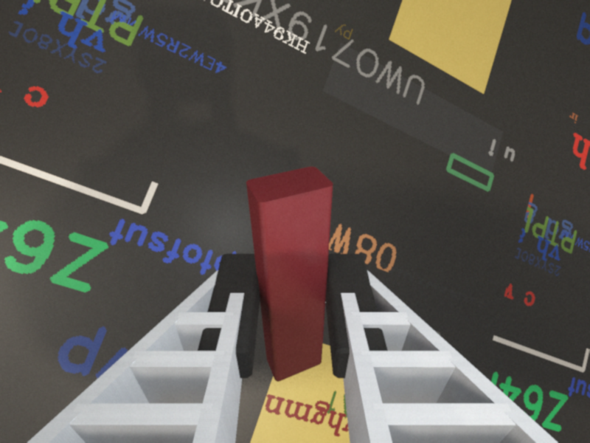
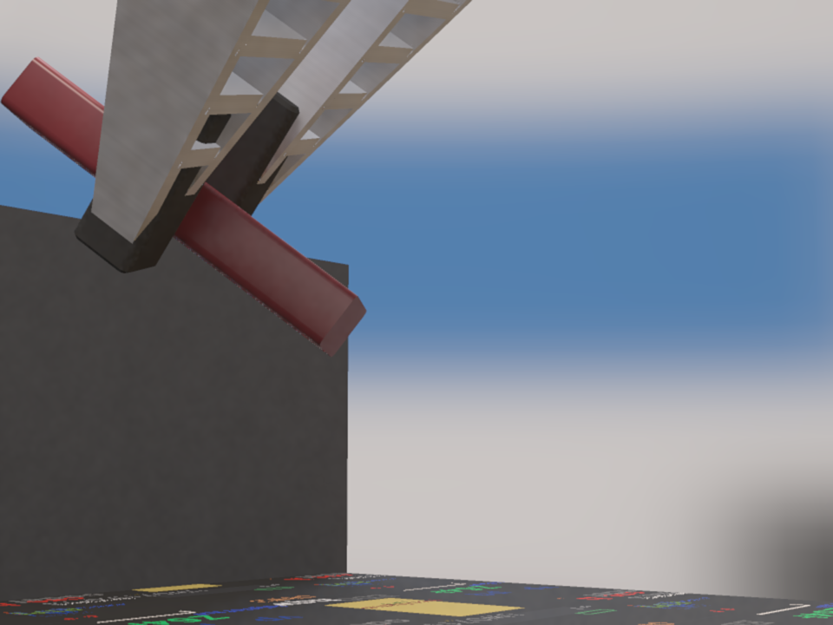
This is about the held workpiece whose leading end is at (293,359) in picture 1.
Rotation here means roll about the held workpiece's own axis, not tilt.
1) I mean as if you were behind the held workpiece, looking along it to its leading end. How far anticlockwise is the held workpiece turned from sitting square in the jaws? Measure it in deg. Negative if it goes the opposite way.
23
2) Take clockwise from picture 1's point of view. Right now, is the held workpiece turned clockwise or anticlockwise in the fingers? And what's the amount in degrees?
23° anticlockwise
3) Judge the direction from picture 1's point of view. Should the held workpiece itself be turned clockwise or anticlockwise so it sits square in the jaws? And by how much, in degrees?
23° clockwise
